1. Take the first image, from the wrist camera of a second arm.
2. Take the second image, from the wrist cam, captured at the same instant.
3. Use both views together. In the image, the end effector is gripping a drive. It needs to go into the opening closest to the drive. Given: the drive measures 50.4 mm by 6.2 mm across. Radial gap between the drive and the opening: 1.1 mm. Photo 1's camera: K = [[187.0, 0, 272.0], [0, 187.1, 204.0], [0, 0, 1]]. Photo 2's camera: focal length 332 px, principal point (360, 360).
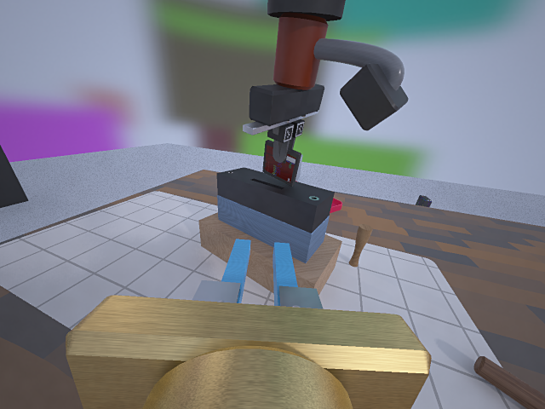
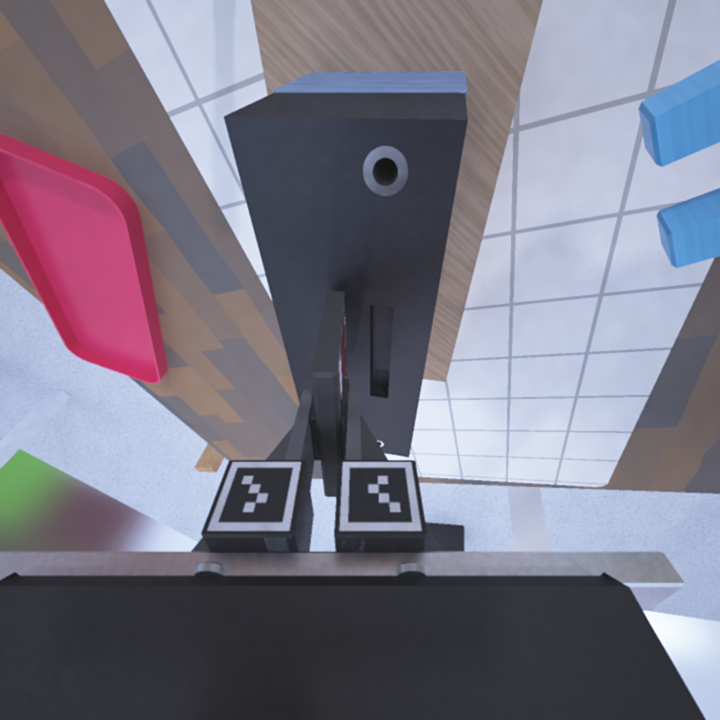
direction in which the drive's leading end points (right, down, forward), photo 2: [0.00, -0.59, 0.81]
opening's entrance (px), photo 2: (380, 357)
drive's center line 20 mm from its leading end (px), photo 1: (279, 165)
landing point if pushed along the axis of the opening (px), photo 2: (341, 340)
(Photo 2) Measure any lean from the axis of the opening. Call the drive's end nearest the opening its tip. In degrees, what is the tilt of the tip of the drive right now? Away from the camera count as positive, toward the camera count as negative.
+13°
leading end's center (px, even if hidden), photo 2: (338, 351)
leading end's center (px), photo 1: (277, 178)
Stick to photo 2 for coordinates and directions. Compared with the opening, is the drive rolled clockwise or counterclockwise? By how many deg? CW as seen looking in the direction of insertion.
0°
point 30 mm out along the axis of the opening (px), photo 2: (366, 419)
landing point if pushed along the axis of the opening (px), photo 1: (277, 182)
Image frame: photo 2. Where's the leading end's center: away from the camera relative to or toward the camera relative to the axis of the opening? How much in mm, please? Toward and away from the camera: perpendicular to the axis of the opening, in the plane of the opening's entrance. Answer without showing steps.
toward, 3.6 mm
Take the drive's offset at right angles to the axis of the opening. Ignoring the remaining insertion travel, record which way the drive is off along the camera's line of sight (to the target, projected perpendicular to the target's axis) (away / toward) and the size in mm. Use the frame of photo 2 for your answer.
Toward, 3.6 mm
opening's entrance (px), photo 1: (266, 183)
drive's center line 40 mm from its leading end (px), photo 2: (331, 428)
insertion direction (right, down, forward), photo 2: [0.20, -0.71, 0.67]
